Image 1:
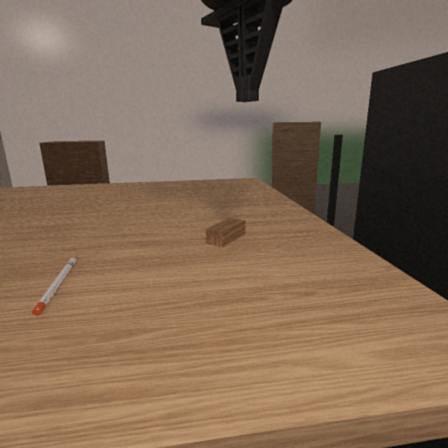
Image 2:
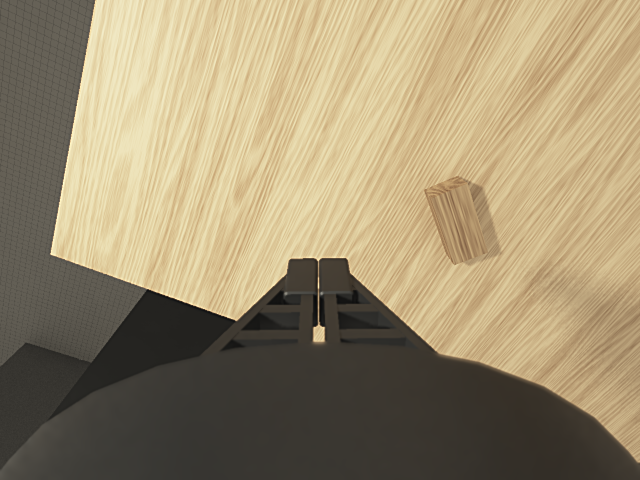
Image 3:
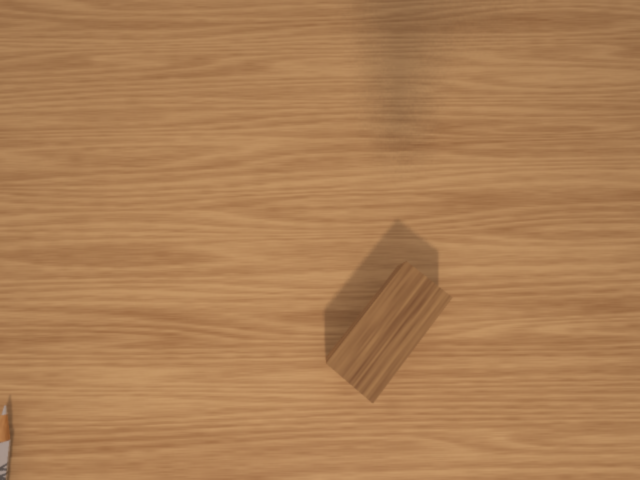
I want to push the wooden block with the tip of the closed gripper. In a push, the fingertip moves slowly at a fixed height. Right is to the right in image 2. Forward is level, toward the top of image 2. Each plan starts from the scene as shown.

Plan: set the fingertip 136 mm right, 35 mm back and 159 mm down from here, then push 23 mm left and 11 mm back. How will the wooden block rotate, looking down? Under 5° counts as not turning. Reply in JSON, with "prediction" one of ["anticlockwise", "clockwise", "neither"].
{"prediction": "neither"}

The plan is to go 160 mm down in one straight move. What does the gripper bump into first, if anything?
Nothing

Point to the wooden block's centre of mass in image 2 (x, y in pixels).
(455, 221)

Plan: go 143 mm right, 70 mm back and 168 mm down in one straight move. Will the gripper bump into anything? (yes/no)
yes

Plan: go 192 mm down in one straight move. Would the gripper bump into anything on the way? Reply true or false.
true

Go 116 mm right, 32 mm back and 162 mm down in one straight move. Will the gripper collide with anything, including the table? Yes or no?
Yes
